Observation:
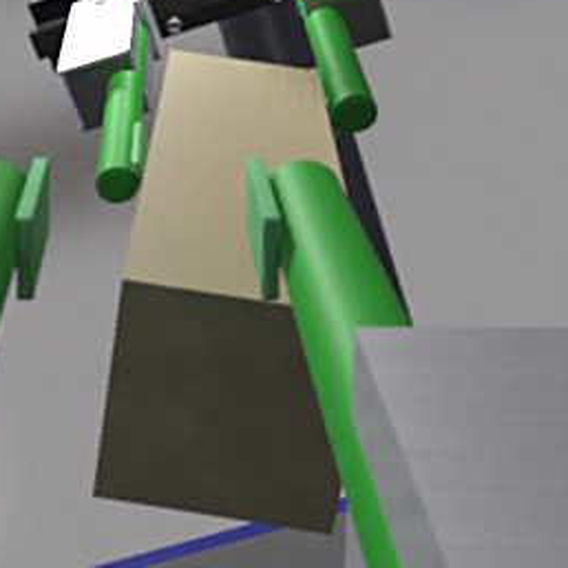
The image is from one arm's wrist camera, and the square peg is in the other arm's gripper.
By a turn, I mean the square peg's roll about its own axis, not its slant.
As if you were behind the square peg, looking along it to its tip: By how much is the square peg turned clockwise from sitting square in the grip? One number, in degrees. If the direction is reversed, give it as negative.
-26
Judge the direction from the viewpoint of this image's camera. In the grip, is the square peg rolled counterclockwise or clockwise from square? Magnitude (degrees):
clockwise, 26°
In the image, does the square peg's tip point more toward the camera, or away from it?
toward
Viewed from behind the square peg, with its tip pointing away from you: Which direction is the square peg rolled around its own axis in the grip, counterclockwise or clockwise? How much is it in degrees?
counterclockwise, 26°
